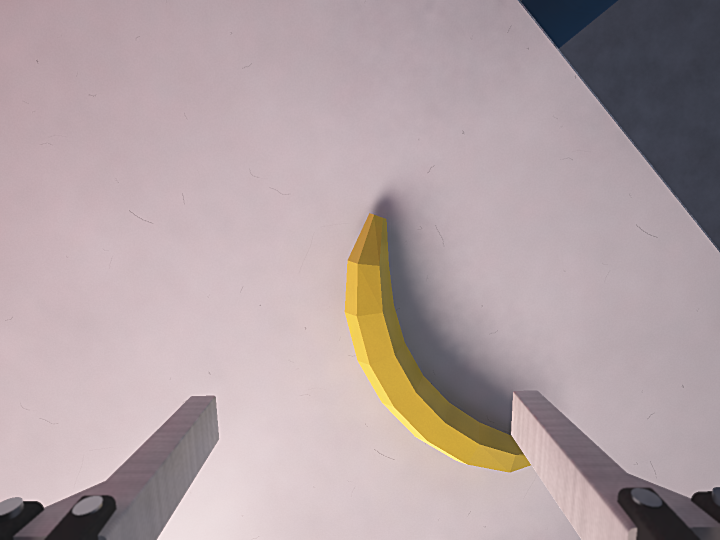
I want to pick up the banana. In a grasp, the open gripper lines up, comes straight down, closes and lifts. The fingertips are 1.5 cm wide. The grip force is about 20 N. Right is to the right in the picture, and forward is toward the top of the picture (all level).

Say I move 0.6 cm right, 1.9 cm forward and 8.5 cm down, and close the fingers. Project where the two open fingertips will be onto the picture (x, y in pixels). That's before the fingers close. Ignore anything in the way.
[286, 297] and [461, 294]

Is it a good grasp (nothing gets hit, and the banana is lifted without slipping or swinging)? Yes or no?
Yes

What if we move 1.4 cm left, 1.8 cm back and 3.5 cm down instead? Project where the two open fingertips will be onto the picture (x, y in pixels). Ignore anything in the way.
[217, 411] and [440, 407]

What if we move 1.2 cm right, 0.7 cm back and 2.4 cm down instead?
[274, 400] and [517, 397]
